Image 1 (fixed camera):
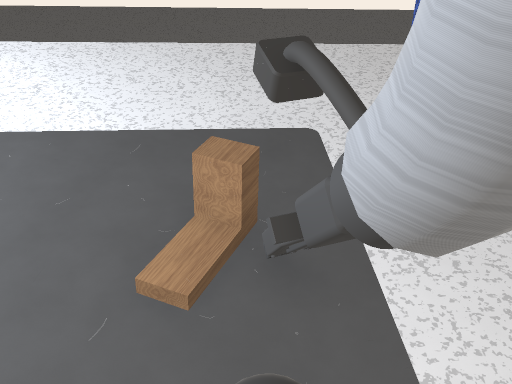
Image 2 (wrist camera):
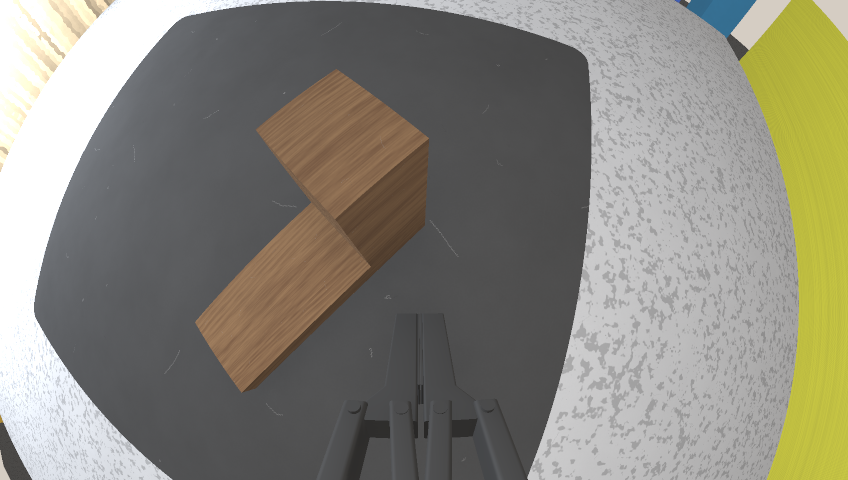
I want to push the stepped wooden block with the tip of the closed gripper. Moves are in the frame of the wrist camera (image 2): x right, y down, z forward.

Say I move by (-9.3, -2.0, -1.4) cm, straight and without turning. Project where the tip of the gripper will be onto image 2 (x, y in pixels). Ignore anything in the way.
(217, 277)

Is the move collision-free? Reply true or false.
false

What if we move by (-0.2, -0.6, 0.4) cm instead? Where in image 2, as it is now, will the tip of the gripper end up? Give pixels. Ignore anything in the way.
(416, 310)
